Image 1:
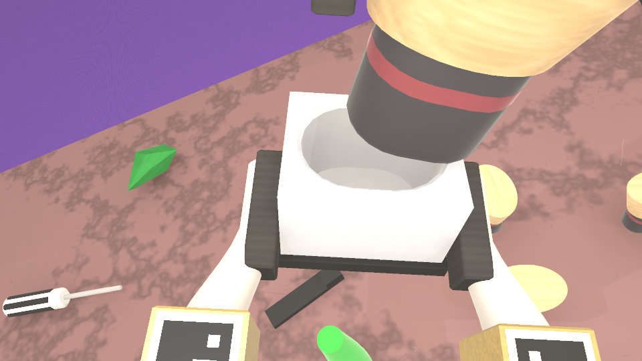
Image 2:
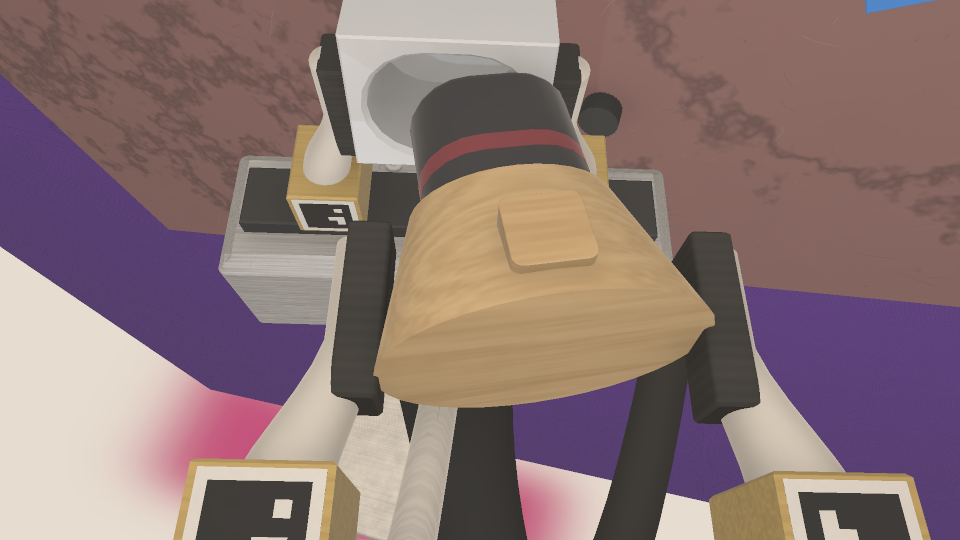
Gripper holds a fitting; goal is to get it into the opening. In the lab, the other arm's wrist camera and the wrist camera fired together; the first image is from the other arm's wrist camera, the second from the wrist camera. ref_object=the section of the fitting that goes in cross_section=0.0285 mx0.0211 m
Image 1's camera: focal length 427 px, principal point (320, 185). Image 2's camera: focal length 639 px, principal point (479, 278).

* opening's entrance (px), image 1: (373, 142)
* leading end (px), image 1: (410, 123)
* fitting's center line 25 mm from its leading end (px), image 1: (470, 14)
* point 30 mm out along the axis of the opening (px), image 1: (400, 11)
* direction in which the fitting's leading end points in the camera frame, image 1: [-0.22, 0.59, 0.78]
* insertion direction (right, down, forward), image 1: [-0.05, 0.60, 0.80]
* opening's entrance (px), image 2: (448, 110)
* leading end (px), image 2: (487, 119)
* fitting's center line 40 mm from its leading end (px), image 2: (534, 305)
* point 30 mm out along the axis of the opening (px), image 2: (441, 237)
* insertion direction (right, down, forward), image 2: [0.01, -0.83, 0.56]
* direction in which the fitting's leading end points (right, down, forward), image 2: [-0.17, -0.82, 0.55]
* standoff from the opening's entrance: 4.3 mm
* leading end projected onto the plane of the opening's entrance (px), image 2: (487, 103)
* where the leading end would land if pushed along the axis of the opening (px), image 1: (406, 137)

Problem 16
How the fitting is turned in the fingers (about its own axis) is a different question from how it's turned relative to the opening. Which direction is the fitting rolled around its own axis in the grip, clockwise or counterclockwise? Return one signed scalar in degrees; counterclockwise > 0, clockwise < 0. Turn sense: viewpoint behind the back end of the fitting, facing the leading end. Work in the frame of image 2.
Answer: 0

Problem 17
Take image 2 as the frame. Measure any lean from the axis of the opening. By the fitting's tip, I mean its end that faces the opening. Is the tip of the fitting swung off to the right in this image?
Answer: No.

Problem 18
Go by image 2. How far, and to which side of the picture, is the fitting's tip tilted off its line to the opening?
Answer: 10° to the left

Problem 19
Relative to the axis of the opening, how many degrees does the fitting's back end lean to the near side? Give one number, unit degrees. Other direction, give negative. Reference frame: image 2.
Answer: 0

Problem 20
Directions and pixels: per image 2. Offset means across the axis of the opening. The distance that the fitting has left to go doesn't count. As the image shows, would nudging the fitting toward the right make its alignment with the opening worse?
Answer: Yes

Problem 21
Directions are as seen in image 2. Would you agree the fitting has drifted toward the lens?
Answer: Yes

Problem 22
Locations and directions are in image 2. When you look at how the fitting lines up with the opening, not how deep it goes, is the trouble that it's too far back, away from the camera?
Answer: No
